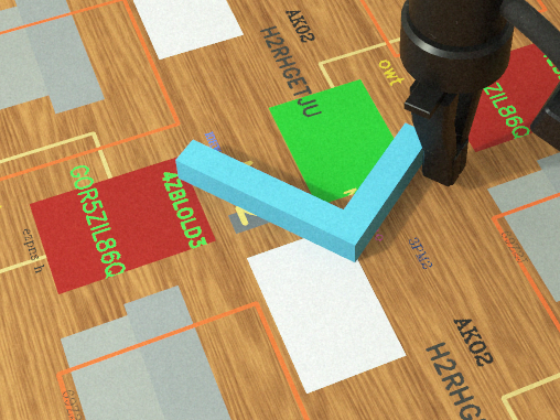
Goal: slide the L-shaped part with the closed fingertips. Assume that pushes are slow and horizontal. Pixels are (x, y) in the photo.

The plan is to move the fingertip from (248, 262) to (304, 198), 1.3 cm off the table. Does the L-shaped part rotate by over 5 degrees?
No
